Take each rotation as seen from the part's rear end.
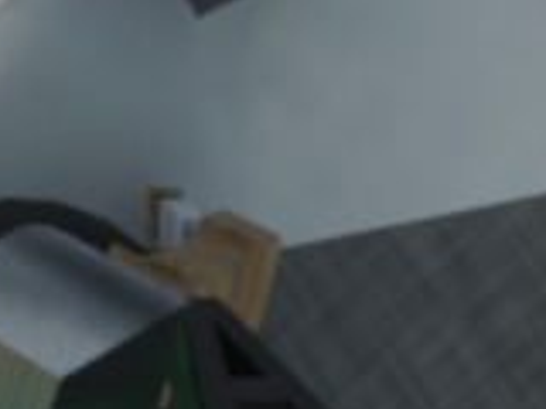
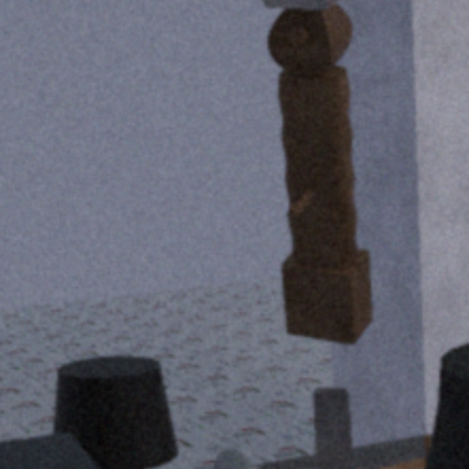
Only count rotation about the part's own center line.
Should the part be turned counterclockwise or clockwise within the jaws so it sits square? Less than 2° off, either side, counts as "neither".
Counterclockwise
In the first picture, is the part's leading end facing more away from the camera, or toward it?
Away
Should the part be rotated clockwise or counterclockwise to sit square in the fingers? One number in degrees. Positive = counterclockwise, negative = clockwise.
22
